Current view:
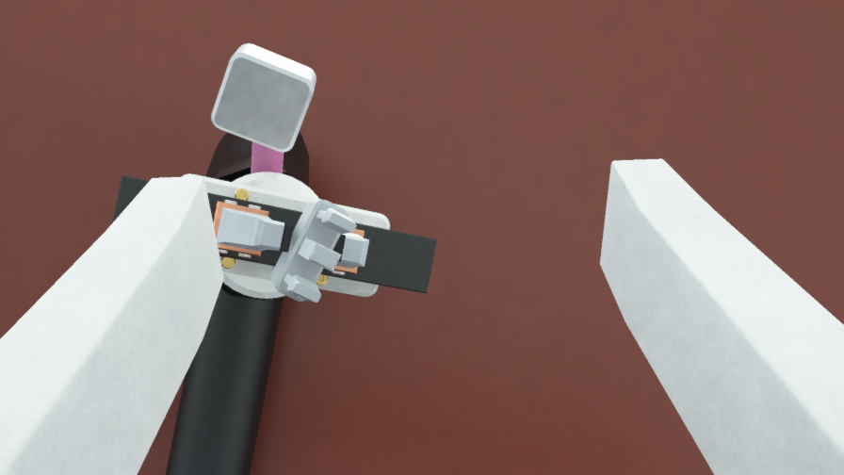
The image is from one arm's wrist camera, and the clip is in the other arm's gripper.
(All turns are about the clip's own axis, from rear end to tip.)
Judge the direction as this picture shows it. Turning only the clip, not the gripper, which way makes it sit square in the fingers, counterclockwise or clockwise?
Counterclockwise
